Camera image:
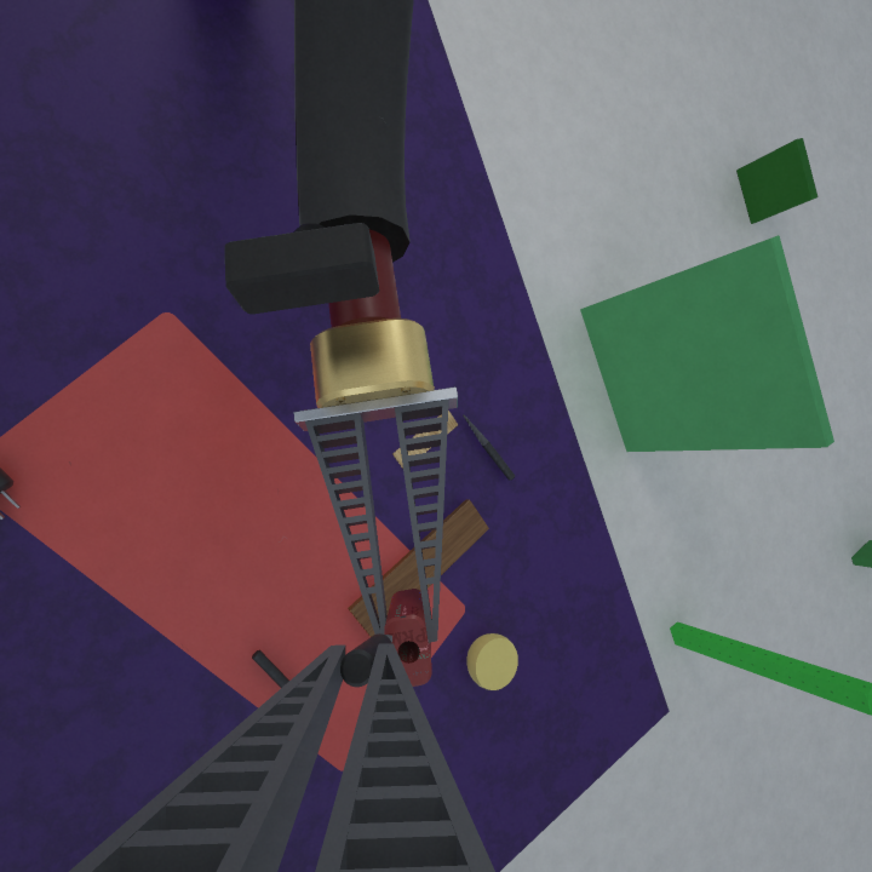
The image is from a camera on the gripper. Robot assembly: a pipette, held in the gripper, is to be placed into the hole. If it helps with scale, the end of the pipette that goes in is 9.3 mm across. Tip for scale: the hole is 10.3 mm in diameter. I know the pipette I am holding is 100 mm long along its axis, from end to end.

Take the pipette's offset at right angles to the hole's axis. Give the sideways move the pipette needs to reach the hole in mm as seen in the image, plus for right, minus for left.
+9 mm
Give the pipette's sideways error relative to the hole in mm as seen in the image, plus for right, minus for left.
-9 mm
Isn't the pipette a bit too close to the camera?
Yes
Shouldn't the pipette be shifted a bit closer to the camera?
No
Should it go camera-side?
No.
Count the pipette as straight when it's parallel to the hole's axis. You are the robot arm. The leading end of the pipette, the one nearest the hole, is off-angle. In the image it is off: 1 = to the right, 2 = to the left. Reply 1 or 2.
1
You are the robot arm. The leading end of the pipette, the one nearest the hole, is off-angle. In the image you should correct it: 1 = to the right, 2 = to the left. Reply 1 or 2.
2
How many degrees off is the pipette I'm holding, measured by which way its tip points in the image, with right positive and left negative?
4°
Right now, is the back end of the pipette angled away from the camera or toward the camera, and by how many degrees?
Toward the camera, 14 degrees
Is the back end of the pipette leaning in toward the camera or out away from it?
toward
